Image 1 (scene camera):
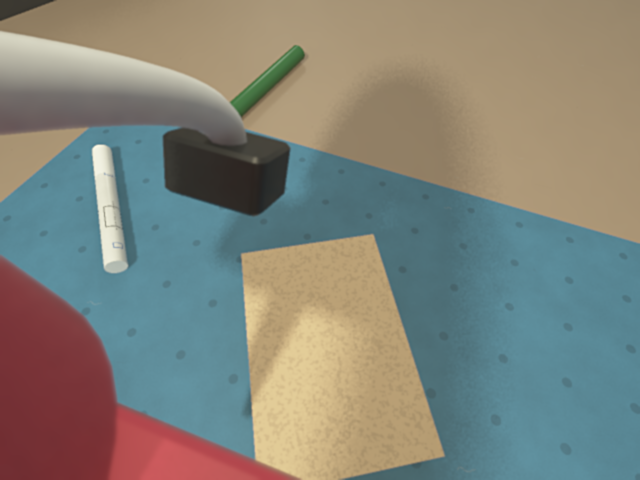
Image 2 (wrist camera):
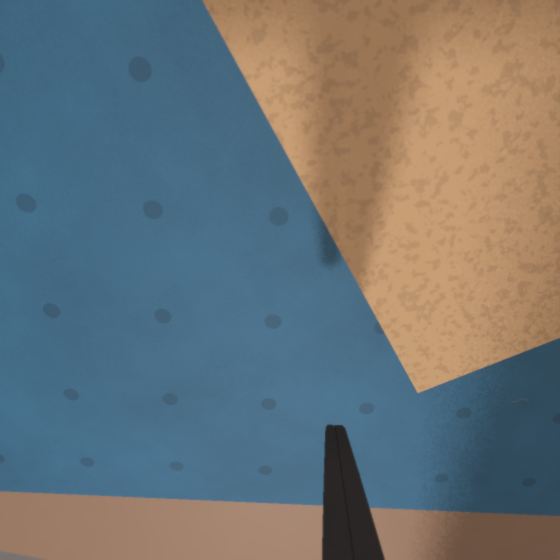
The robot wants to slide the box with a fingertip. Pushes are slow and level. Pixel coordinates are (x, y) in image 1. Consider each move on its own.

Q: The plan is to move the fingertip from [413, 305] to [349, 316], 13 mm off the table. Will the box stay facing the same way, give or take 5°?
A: No

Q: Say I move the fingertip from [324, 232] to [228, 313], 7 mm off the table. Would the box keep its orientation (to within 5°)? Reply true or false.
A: false

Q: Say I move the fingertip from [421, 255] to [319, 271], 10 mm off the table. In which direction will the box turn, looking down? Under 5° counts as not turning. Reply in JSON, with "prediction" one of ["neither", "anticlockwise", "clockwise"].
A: {"prediction": "anticlockwise"}

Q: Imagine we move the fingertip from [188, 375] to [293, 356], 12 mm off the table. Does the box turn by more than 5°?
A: No

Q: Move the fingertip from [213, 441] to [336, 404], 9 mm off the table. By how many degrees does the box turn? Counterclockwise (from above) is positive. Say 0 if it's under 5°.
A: 26
